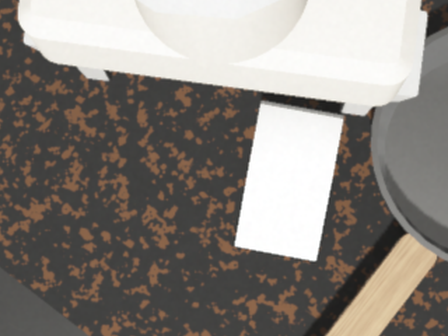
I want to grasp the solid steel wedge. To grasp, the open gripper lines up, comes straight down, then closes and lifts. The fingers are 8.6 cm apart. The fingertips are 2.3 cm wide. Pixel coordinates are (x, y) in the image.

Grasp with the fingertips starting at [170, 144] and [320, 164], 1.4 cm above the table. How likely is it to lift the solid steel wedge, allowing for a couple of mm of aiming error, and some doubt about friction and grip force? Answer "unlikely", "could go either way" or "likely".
unlikely
